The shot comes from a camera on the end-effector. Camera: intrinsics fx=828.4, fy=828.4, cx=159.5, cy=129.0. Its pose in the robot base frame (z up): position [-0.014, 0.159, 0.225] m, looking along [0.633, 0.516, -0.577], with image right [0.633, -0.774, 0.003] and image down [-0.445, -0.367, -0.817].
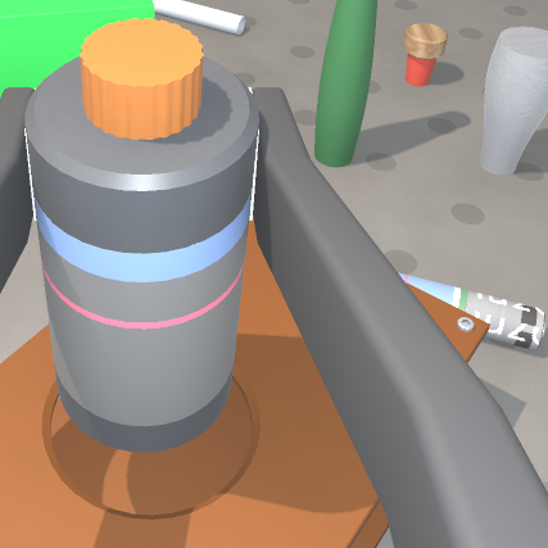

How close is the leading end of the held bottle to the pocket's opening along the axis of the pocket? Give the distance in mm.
8.4 mm

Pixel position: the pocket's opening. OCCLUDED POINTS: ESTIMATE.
(151, 414)

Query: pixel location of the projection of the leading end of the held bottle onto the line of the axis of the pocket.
(151, 394)

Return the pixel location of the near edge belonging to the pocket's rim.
(152, 511)

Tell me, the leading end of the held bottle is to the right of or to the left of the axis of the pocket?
left

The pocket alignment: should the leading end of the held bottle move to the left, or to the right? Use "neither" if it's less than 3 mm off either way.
neither

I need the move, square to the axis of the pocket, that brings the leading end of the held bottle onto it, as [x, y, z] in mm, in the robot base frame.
[-3.4, -5.1, 0.0]

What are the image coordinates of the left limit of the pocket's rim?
(50, 416)

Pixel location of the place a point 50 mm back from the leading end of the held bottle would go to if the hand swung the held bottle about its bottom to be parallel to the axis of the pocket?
(142, 232)

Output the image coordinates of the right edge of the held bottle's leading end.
(223, 374)

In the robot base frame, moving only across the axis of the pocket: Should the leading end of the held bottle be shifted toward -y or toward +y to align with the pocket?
-y

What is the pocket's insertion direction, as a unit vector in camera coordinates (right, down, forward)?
[0.00, 0.82, 0.58]

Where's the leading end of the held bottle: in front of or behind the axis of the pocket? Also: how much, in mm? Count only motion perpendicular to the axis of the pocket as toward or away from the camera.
behind, 5.9 mm

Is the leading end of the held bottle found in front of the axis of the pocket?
no

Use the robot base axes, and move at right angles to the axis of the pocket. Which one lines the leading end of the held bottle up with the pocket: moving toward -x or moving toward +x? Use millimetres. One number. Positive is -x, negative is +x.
3.4

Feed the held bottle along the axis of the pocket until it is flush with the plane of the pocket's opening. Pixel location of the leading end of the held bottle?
(144, 395)

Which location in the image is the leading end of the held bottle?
(144, 375)

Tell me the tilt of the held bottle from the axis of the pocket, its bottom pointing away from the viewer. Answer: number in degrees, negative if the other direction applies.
3.8

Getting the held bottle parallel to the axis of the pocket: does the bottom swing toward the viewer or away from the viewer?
toward

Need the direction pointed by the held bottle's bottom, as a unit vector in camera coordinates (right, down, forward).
[-0.01, 0.78, 0.63]

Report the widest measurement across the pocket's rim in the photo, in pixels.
203 px

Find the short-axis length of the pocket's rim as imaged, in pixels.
174 px

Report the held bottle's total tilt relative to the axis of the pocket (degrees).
3.9 deg
